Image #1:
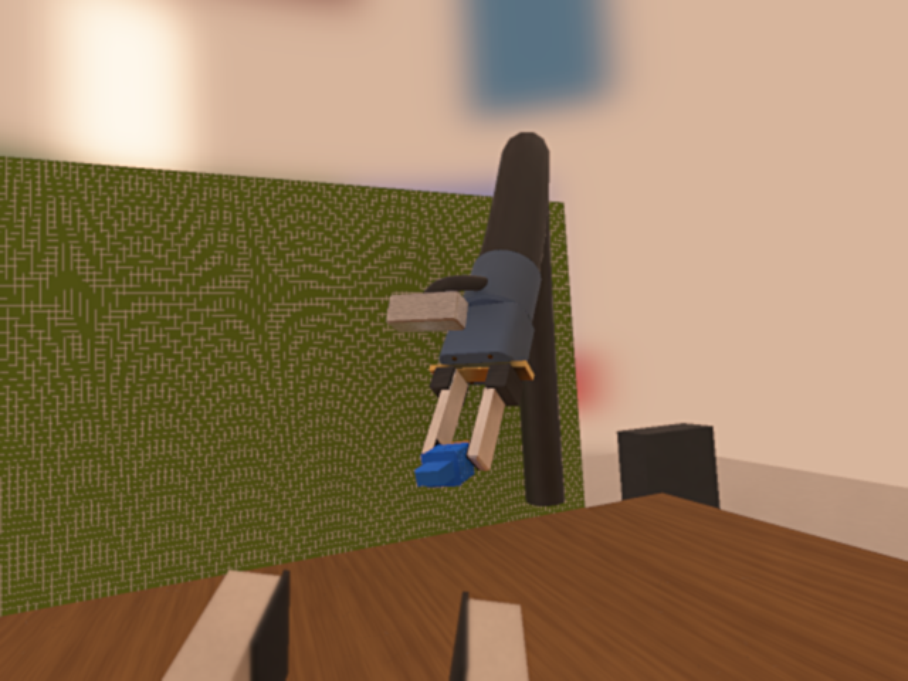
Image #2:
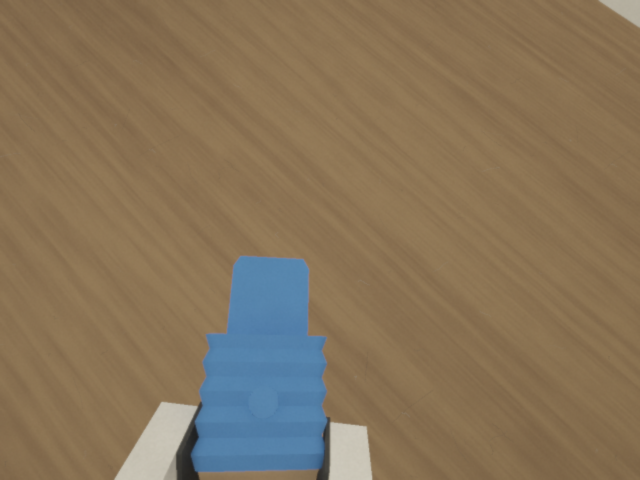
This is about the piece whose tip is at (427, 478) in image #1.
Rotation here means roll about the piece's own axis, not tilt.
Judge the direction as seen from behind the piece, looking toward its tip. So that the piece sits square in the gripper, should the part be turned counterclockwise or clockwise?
Counterclockwise
